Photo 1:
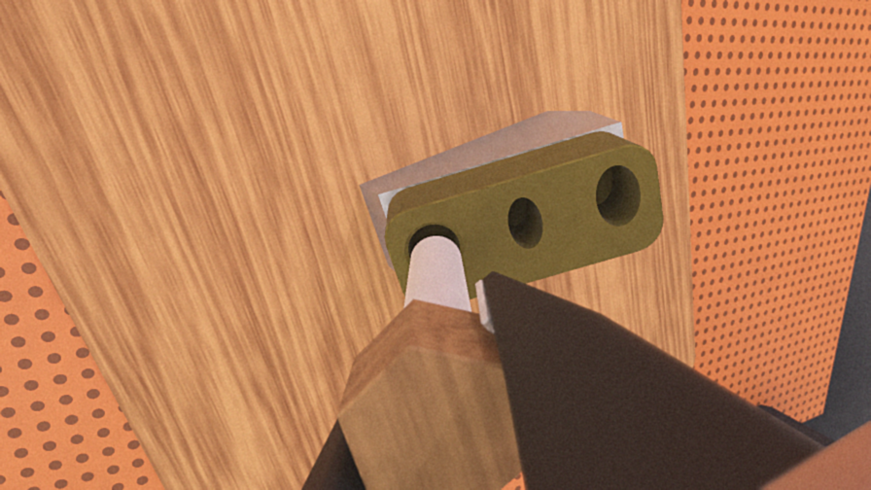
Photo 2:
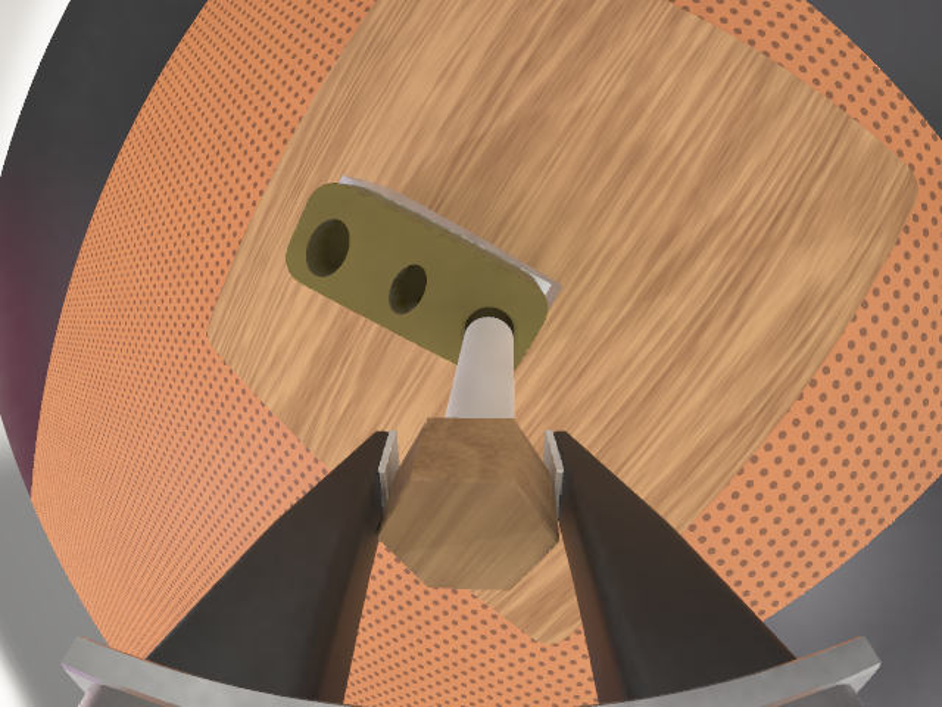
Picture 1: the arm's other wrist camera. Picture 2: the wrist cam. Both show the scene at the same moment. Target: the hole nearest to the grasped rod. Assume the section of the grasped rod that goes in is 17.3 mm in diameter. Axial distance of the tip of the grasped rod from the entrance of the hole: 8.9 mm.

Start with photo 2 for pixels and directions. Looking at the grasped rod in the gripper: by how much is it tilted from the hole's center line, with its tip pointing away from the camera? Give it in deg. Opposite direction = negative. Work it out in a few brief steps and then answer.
If it were straight, the grasped rod would be seen about 16° from end-on
It's seen about 22° from end-on
Its rear end leans 22 - 16 = 6° farther from the camera, so its tip points closer to the camera
Final answer: -6
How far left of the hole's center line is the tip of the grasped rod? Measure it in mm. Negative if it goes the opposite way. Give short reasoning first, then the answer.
Tip at (488, 339), hole at (489, 332)
Gap along the axis ≈ 8.9 mm
Pushed straight in, it lands at (488, 332)
Its miss has a component of 0.5 px left
Scale that way ≈ 2.72 px/mm
Offset = 0.5 / 2.72 = 0.2 mm
Final answer: +0.2
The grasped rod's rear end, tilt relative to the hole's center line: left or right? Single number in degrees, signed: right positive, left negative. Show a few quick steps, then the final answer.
Tip at (488, 339)
50 mm back along its center line: (480, 413)
If it were straight, that would be at (488, 394)
The difference has a component of 8.6 px left
At about 3.96 px/mm, that's 8.6 / 3.96 = 2.2 mm
Its rear end leans asin(2.2 / 50) = 3° that way, so its tip points right
Final answer: -3
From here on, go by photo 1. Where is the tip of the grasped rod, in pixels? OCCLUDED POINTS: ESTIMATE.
(436, 259)
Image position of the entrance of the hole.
(434, 250)
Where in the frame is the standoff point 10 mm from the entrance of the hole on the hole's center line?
(435, 261)
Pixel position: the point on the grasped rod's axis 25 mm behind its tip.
(436, 285)
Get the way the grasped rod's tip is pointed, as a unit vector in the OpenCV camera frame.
[-0.02, -0.27, 0.96]
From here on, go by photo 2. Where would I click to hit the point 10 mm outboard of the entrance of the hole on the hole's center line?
(489, 340)
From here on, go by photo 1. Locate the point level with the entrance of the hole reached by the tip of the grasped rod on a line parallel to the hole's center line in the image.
(434, 249)
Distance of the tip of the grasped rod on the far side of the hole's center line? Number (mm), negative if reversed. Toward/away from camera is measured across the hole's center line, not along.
-0.1
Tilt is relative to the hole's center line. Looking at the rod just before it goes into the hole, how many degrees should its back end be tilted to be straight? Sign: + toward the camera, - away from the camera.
-6°
